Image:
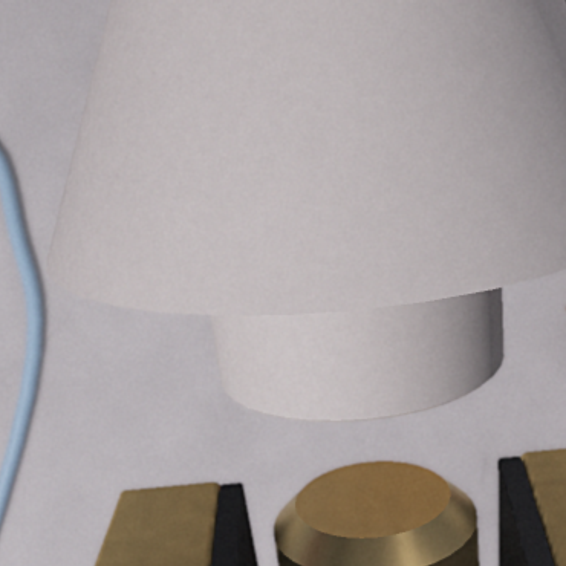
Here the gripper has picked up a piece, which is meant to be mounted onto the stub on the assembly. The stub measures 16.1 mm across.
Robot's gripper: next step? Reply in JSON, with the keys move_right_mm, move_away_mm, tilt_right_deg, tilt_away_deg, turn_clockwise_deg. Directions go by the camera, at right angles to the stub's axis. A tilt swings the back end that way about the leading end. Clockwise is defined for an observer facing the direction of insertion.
{"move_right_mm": -0.1, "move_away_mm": 0.0, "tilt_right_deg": 0, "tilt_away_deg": -1, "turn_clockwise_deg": 0}
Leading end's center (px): (361, 364)
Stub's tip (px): (372, 496)
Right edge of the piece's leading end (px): (502, 351)
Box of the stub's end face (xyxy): [295, 460, 450, 538]
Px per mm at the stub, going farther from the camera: 6.3
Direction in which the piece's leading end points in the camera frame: [0.10, 0.90, 0.42]
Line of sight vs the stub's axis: 61 deg
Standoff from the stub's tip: 11.0 mm
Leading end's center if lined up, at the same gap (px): (359, 364)
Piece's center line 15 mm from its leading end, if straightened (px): (341, 155)
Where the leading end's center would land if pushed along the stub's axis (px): (374, 496)
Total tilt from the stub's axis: 1 deg
